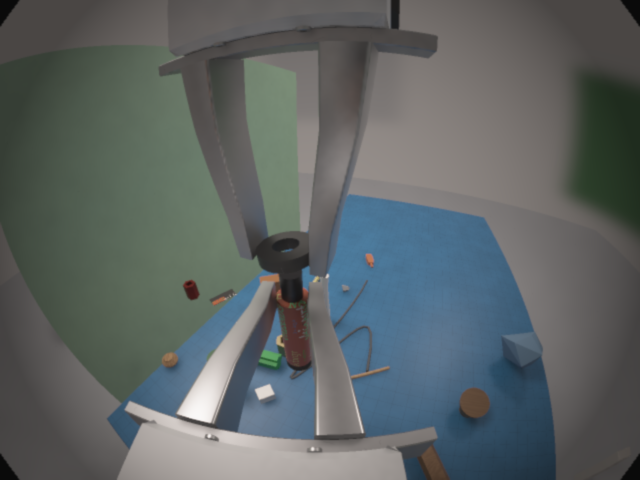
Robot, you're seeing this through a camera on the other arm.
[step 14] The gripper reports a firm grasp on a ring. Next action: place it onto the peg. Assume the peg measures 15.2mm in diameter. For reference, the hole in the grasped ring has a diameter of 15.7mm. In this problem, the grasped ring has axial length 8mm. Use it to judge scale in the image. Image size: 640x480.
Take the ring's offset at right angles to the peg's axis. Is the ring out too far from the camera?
No
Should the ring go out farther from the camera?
Yes
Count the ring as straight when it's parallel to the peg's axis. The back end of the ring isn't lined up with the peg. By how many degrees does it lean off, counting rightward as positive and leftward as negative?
-5°
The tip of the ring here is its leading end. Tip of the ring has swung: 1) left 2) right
2
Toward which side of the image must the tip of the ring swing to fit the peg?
Left
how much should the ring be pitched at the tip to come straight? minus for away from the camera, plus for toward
-2°
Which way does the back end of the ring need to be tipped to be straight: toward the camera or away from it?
The back end needs to be tipped toward the camera.
